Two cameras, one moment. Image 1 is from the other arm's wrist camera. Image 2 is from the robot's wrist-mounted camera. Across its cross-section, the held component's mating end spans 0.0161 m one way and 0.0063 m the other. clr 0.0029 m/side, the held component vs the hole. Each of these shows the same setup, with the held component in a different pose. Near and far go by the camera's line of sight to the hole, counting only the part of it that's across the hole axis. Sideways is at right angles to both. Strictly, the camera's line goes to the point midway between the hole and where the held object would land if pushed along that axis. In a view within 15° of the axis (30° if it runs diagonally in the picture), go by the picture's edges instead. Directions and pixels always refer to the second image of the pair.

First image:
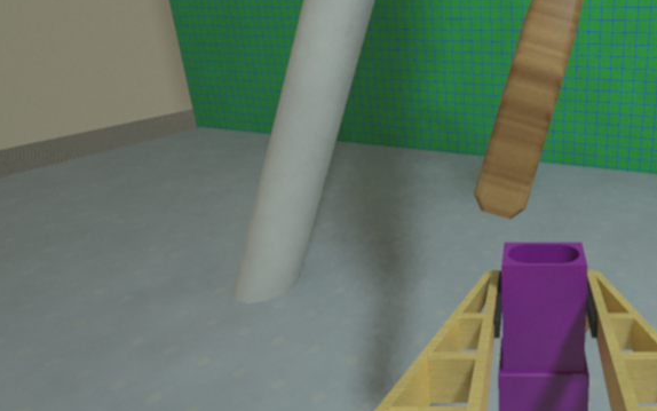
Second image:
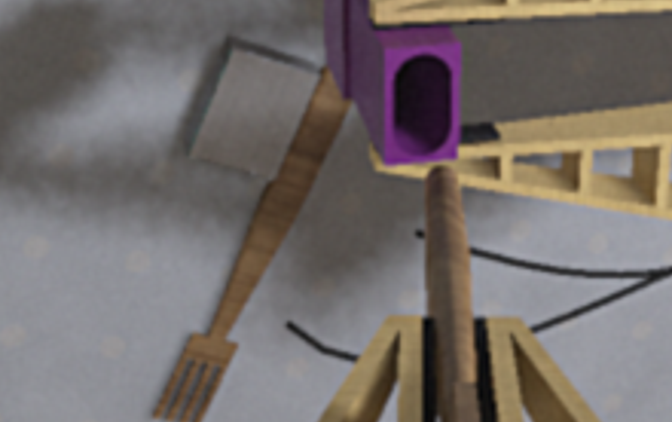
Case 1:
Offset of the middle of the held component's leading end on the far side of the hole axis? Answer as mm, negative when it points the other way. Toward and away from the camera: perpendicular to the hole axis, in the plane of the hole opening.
+13.0
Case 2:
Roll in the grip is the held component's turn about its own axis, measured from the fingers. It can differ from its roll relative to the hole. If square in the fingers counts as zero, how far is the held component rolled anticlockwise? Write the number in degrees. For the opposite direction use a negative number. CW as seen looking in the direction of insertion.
0
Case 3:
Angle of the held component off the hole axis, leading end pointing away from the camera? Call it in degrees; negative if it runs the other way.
+21
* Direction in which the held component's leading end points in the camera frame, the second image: [0.01, -0.04, 1.00]

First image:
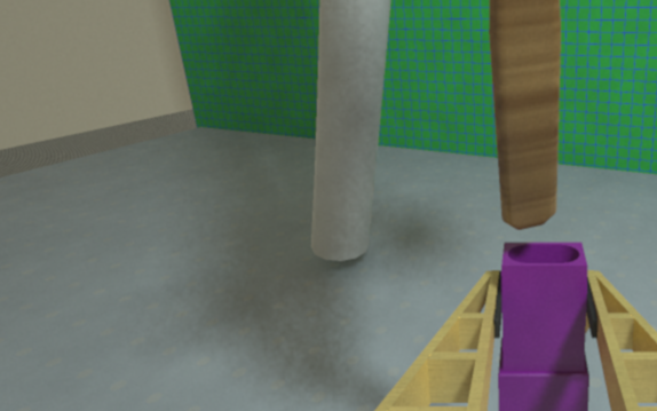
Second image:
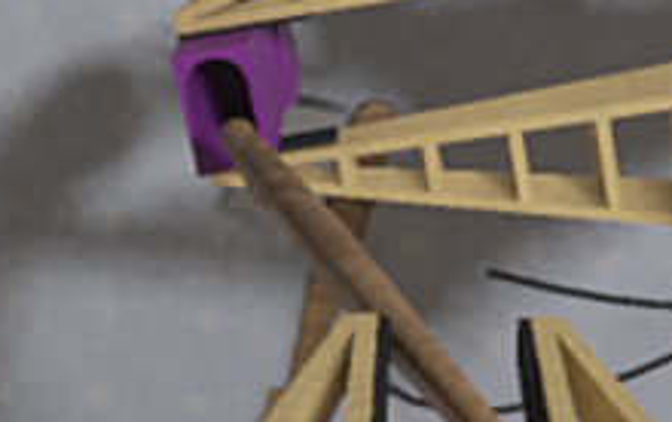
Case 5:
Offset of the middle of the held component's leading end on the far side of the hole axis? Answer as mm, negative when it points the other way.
+1.7
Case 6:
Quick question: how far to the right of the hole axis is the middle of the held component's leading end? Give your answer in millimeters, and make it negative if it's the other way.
+6.1
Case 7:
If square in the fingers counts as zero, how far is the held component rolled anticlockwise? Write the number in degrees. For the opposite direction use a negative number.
+28
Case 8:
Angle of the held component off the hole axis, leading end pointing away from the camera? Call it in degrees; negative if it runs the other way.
+9
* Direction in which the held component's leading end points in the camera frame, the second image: [-0.37, -0.17, 0.91]

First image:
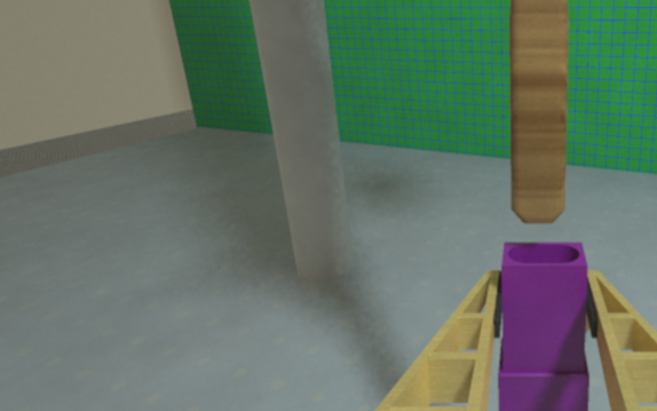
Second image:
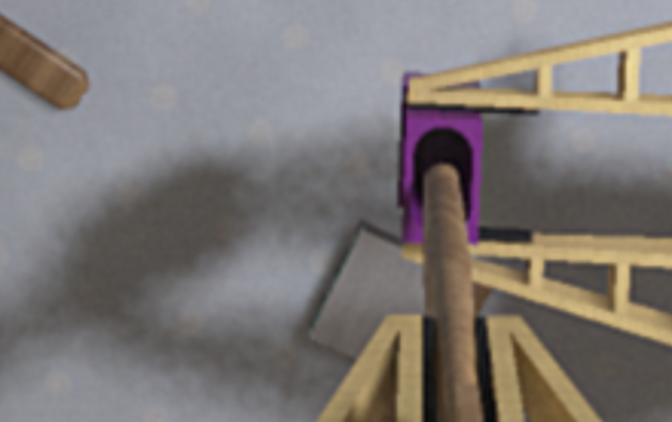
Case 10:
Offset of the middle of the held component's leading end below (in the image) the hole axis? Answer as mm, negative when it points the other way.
+1.8
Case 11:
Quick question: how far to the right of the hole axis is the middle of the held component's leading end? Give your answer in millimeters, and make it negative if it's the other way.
-0.6
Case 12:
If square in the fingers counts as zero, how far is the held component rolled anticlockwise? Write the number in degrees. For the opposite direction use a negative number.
-2
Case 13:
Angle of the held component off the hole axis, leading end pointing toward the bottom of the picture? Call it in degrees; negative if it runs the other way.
0
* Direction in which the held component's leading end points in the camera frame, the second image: [0.01, -0.05, 1.00]

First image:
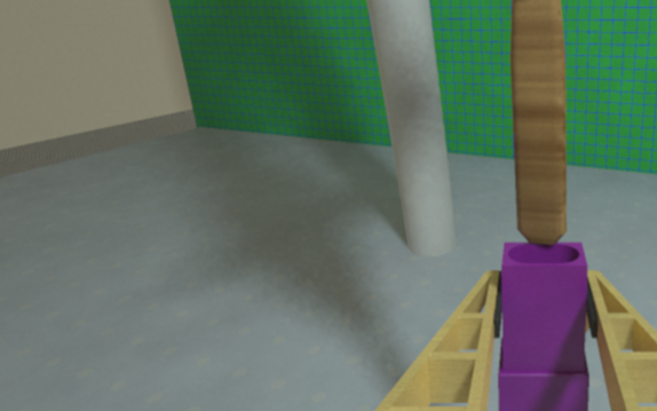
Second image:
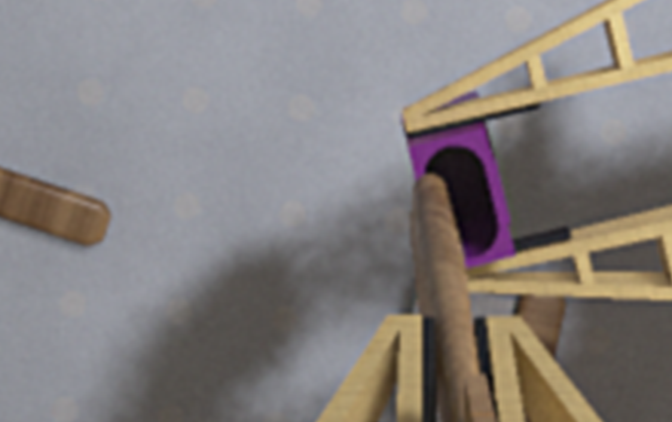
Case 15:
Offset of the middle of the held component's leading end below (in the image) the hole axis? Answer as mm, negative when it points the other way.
+1.9
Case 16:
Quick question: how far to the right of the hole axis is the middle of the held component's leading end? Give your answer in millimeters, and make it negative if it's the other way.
-6.5
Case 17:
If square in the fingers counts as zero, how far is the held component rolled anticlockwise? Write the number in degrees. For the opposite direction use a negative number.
0
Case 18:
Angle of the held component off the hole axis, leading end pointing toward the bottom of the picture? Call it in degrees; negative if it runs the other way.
-1
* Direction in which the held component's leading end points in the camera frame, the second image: [-0.02, -0.02, 1.00]

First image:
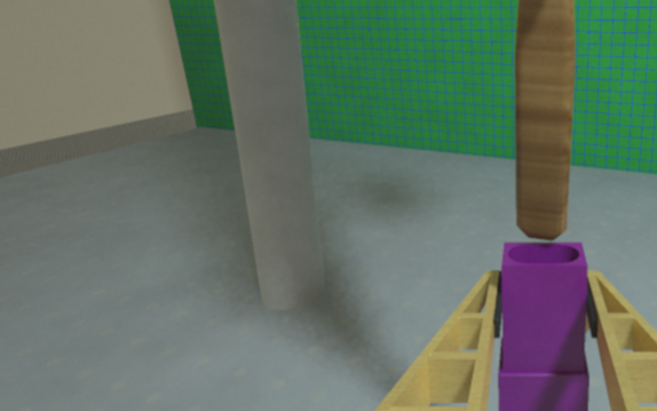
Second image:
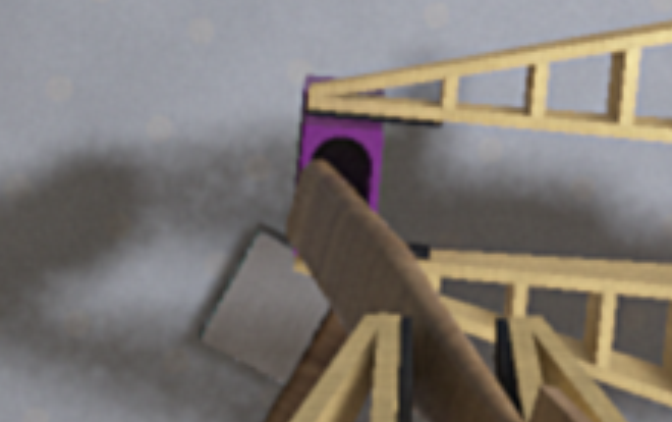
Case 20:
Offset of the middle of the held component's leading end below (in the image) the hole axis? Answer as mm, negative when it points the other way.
+0.1
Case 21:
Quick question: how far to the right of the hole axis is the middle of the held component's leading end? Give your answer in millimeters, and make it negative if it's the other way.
-6.2
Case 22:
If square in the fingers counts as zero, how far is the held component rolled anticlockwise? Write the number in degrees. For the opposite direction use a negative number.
-17
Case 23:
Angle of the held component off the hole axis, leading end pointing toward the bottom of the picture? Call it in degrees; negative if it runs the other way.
-1
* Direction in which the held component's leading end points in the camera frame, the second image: [-0.25, -0.06, 0.97]
